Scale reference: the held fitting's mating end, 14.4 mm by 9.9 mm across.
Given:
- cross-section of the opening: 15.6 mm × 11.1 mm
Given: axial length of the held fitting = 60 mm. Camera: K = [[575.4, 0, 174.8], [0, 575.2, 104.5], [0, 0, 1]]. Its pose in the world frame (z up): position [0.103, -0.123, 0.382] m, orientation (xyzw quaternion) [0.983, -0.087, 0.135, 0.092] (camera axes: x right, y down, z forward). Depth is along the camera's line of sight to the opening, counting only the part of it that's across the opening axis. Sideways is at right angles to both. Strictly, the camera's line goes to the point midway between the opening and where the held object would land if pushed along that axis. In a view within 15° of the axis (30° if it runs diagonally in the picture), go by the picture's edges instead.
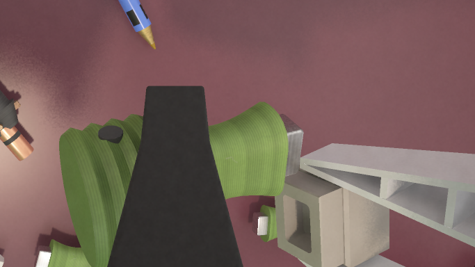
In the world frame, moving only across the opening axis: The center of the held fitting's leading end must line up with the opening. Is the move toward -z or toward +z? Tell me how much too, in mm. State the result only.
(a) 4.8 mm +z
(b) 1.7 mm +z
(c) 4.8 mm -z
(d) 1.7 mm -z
c
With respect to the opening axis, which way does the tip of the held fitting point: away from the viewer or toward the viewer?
toward
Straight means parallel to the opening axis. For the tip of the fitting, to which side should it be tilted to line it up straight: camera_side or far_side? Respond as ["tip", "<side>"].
["tip", "far_side"]
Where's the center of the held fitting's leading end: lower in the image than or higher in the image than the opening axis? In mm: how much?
21.4 mm higher
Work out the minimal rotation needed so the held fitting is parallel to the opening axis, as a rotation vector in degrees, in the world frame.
[0, 9, 0]
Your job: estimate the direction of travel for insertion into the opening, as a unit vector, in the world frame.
[0.97, 0.00, -0.25]
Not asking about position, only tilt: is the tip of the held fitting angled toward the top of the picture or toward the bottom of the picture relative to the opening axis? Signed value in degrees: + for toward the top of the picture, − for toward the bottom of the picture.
-4
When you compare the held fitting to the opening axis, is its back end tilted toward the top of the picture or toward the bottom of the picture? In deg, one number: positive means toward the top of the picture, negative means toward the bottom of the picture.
4
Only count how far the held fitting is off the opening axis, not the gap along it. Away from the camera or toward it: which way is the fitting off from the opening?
toward
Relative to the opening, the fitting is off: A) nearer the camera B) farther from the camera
A
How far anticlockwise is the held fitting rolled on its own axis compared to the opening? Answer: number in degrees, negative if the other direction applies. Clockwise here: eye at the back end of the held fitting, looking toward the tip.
-16
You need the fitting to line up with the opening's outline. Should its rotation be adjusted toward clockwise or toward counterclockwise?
It should be adjusted toward counterclockwise.
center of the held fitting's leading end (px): [291, 143]
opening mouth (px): [297, 223]
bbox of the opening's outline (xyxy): [282, 193, 311, 254]
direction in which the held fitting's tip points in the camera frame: [0.91, -0.20, 0.35]
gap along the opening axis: 3.2 mm
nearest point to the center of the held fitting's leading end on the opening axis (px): [288, 227]
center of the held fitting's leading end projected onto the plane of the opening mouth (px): [299, 140]
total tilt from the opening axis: 9 degrees
